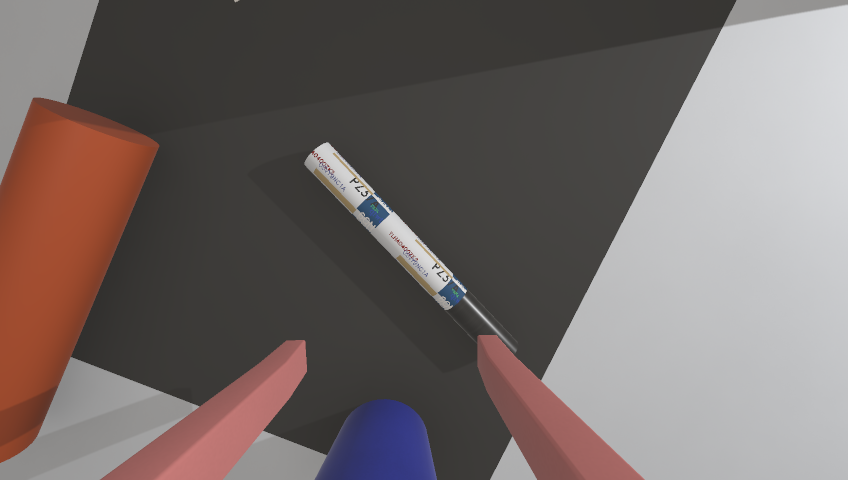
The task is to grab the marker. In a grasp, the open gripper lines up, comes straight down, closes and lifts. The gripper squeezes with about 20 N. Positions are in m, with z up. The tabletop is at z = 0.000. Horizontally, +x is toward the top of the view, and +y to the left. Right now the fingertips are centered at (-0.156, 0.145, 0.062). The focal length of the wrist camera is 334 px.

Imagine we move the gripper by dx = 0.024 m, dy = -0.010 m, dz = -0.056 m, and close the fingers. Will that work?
Yes

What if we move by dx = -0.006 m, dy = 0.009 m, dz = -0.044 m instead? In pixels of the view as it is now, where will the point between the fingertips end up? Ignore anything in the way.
(379, 324)

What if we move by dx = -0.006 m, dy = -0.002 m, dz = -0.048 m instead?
(404, 321)

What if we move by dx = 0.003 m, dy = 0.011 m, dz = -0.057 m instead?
(379, 298)

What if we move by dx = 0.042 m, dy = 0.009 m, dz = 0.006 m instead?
(361, 239)
